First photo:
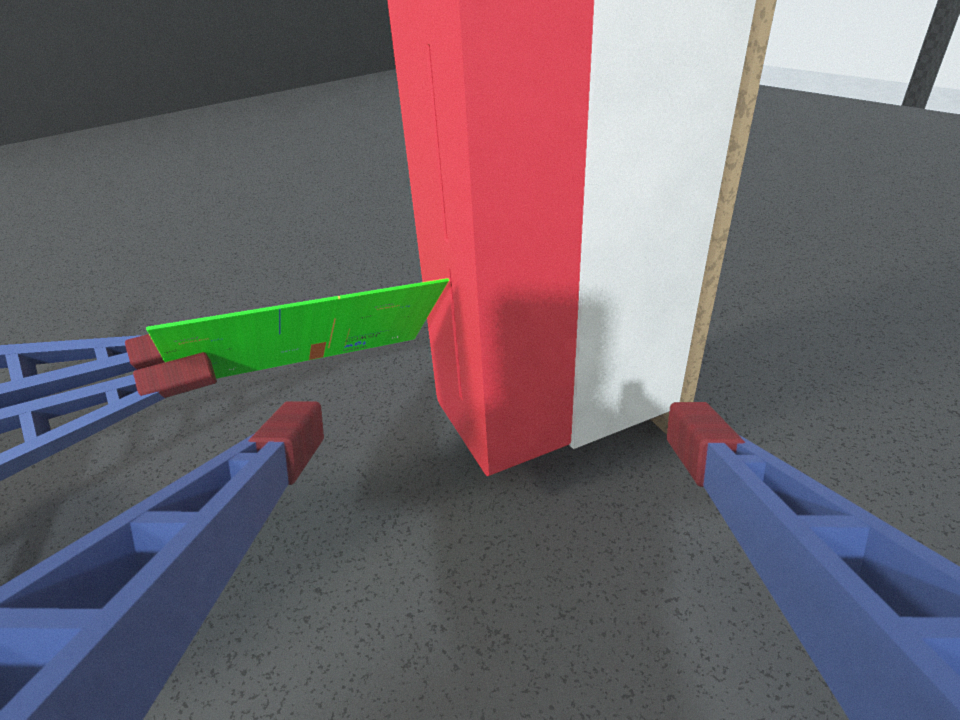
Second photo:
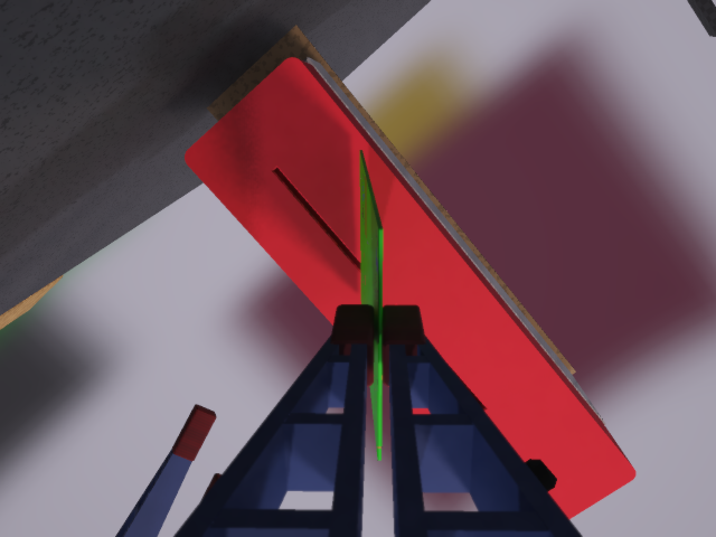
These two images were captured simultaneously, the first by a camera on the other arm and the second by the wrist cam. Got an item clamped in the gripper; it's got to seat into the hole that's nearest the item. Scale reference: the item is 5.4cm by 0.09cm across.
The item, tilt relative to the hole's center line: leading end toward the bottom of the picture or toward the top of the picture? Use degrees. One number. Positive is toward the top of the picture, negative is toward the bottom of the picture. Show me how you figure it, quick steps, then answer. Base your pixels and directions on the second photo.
Leading end at [361, 228]
50 mm back along its center line: [370, 285]
If it were straight, that would be at [356, 271]
The difference has a component of 14.2 px toward the bottom of the picture
At about 3.63 px/mm, that's 14.2 / 3.63 = 3.9 mm
Its tail end leans asin(3.9 / 50) = 4° that way, so its leading end points toward the top of the picture
Answer: 4

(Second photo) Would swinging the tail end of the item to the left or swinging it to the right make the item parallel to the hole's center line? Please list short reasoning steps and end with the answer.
Leading end at [361, 228]
50 mm back along its center line: [370, 285]
If it were straight, that would be at [356, 271]
The difference has a component of 13.6 px to the right
At about 3.81 px/mm, that's 13.6 / 3.81 = 3.6 mm
Its tail end leans asin(3.6 / 50) = 4° that way, so its leading end points to the left
Answer: left

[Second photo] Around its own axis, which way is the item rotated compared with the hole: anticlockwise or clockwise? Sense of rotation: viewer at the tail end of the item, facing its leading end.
clockwise

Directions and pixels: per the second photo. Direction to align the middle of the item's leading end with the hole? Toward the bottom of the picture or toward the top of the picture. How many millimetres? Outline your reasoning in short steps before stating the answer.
Leading end at [361, 228], hole at [327, 229]
Gap along the axis ≈ 4.9 mm
Pushed straight in, it lands at [361, 225]
Its miss has a component of 3.9 px toward the top of the picture
Scale that way ≈ 2.77 px/mm
Offset = 3.9 / 2.77 = 1.4 mm
Answer: down, 1.4 mm
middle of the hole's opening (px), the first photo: [455, 338]
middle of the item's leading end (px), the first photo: [430, 312]
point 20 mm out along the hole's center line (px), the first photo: [401, 354]
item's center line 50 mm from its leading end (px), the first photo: [286, 338]
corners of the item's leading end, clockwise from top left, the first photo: [447, 280], [448, 282], [415, 338], [415, 336]
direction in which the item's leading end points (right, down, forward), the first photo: [0.91, -0.20, 0.37]
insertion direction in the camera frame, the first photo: [0.90, -0.29, 0.32]
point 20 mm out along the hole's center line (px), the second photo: [322, 243]
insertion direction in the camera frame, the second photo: [0.02, -0.28, 0.96]
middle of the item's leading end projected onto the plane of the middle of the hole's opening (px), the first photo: [442, 308]
